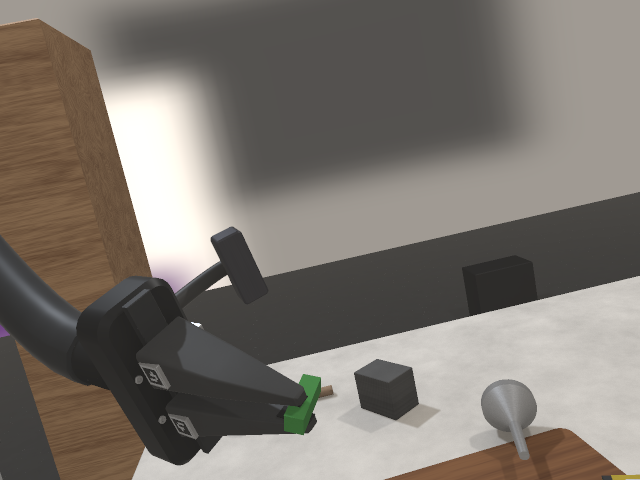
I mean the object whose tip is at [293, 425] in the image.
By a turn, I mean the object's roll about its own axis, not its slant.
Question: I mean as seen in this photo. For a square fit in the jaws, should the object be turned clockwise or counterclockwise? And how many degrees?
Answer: 17° counterclockwise

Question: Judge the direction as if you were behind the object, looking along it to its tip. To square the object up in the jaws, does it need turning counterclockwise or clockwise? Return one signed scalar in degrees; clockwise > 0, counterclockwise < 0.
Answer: +17
